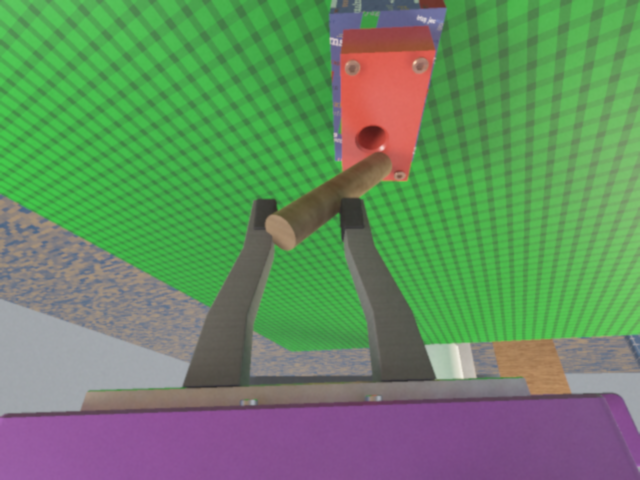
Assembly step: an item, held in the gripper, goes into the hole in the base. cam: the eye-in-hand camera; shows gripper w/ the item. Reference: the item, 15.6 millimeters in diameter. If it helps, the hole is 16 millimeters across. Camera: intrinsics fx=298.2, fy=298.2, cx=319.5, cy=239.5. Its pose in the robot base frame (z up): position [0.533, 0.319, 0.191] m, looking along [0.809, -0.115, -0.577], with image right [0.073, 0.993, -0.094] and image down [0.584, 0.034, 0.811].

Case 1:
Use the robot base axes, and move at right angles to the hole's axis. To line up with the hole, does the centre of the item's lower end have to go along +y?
No
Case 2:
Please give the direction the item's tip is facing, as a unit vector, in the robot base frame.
[0.30, 0.48, -0.82]
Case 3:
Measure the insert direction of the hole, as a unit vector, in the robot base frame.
[0.00, 0.00, -1.00]
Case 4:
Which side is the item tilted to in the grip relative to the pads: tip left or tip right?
Right
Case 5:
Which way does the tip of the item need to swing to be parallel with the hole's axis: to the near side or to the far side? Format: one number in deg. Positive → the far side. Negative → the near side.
-23
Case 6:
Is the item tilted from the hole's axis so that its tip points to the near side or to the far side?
Far side
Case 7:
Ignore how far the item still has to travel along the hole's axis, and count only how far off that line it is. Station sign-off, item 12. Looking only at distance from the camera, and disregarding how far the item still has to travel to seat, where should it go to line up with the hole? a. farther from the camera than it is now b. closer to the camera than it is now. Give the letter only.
b
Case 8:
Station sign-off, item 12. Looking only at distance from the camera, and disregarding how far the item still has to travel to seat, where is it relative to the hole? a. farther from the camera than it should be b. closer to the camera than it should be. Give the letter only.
a
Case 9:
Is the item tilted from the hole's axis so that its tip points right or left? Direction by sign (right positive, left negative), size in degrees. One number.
27
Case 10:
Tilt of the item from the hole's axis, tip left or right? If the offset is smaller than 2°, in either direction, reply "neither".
Right
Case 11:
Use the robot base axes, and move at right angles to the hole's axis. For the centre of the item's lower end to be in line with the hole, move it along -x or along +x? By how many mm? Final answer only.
-x, 13.3 mm
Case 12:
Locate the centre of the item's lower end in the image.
(379,165)
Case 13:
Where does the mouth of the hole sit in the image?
(371,139)
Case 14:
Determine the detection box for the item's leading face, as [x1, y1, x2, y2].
[367, 151, 392, 177]
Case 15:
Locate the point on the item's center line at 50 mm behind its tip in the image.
(331,197)
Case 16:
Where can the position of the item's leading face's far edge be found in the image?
(377,177)
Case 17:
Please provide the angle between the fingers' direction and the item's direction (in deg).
43°
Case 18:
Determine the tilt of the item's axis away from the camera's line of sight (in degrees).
31°
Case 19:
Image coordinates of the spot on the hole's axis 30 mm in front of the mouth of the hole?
(372,176)
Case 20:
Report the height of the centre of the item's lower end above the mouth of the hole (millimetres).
5.6 mm
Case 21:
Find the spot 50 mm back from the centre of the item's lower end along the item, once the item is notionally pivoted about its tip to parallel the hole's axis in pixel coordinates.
(381,233)
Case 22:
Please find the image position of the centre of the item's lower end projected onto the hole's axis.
(371,145)
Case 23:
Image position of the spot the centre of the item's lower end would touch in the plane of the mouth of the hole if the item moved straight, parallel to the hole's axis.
(379,158)
